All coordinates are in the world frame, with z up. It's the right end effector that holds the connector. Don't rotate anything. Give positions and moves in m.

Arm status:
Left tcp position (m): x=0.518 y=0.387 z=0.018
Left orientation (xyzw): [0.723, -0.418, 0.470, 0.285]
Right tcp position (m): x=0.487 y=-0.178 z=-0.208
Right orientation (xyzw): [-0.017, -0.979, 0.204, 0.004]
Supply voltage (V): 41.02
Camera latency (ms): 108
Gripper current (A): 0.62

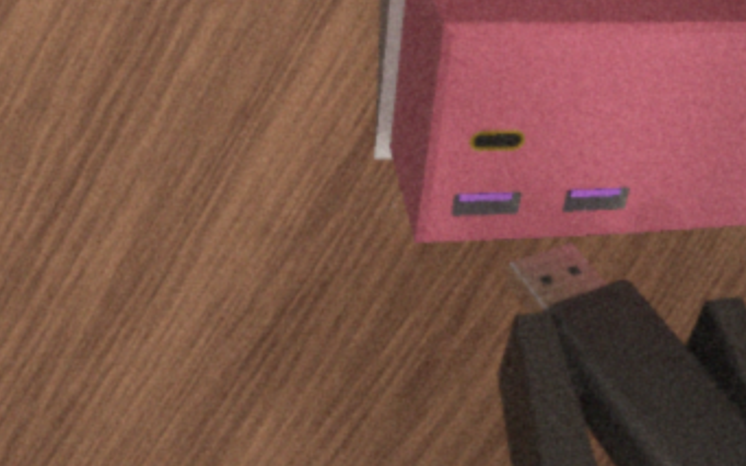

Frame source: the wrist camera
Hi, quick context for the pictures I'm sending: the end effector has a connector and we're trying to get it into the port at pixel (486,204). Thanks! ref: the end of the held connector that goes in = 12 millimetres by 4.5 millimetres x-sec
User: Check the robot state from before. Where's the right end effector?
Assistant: x=0.487 y=-0.178 z=-0.208
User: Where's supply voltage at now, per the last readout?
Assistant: 41.02 V
